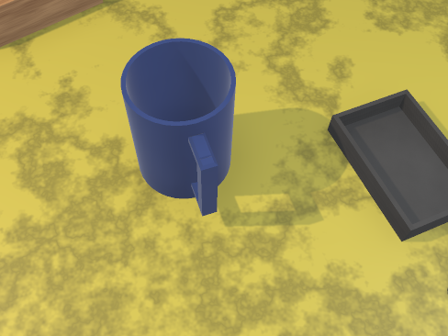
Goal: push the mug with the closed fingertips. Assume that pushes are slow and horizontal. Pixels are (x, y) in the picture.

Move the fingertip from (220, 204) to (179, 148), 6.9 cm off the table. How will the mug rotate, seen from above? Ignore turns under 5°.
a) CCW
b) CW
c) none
b
